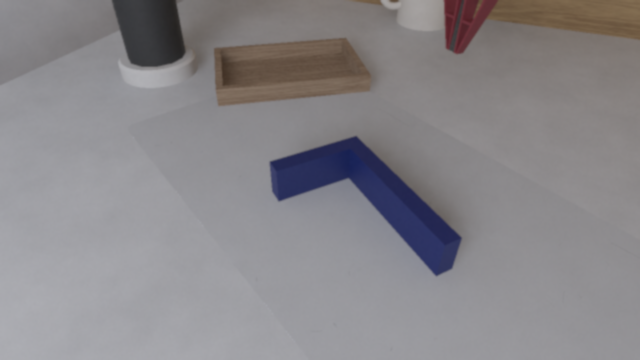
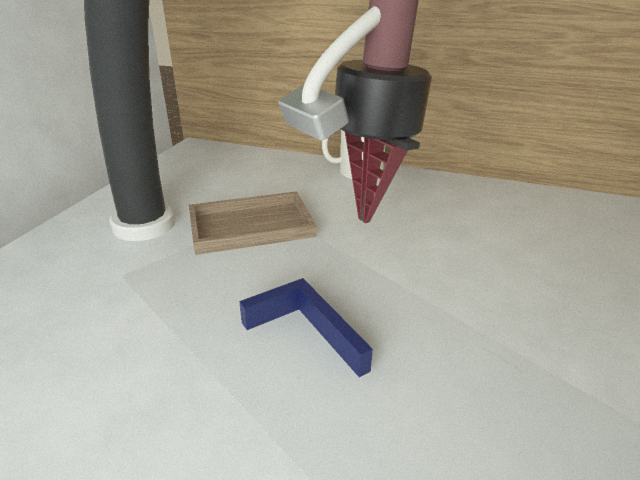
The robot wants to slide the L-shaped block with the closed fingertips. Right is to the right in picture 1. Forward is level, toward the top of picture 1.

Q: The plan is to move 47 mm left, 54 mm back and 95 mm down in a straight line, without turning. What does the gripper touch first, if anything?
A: The L-shaped block
